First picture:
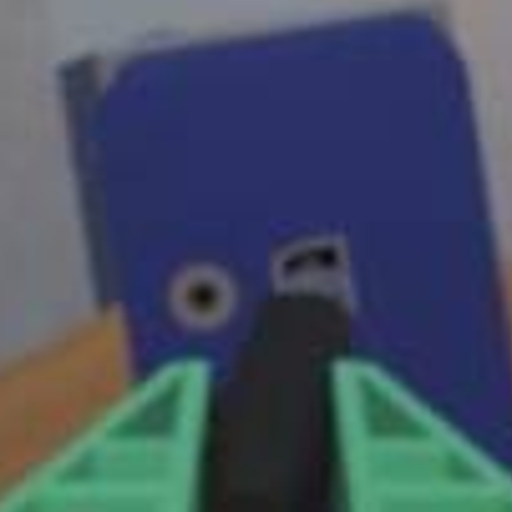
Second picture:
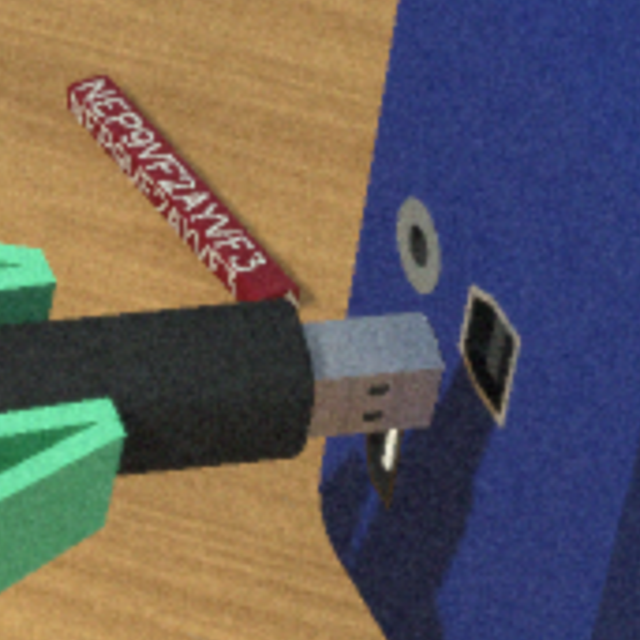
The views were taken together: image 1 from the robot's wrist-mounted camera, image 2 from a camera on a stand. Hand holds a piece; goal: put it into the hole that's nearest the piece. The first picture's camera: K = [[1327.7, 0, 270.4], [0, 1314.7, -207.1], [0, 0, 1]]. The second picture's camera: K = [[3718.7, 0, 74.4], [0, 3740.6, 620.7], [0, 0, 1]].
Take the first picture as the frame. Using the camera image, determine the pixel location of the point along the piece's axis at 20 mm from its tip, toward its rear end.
(295, 372)

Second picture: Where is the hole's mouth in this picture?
(488, 349)

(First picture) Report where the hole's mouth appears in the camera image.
(313, 279)

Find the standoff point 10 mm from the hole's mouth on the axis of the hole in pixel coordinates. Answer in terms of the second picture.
(384, 369)

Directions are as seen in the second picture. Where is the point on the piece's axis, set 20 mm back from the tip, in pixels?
(205, 386)

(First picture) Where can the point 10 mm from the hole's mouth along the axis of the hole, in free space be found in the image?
(315, 309)

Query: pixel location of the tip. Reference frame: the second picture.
(429, 364)

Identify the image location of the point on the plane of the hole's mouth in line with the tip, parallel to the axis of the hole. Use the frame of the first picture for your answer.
(315, 280)

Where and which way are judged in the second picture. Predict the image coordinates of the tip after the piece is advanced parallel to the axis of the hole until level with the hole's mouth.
(489, 352)

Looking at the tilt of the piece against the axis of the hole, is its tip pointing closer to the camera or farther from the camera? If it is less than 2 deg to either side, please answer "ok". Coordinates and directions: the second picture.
Closer

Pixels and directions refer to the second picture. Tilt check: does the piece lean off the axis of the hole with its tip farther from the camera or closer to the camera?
Closer

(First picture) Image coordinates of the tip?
(316, 297)

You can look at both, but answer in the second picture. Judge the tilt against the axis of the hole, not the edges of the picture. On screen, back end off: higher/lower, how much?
Higher, 5°

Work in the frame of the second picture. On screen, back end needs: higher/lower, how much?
Lower, 5°
